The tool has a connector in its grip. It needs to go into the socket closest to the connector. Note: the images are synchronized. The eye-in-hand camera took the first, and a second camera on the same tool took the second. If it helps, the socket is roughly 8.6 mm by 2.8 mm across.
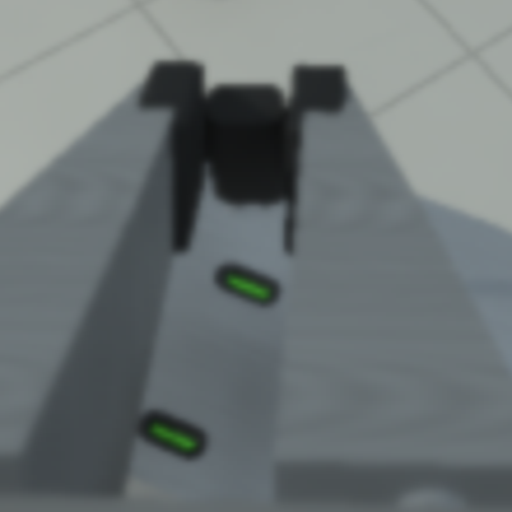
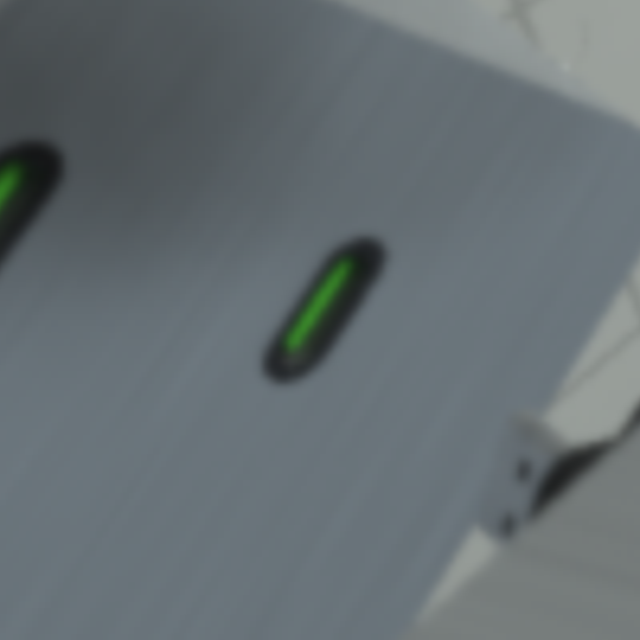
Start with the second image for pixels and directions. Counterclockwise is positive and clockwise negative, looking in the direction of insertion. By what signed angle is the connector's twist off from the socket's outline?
+22°
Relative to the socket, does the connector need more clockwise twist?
Yes.
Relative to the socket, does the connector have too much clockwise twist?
No.
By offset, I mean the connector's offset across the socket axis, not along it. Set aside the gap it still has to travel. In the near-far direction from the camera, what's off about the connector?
It's too far from the camera.
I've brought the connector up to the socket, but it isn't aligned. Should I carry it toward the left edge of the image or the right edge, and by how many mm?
The left edge, 1 mm
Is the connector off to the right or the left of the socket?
It's off to the right.
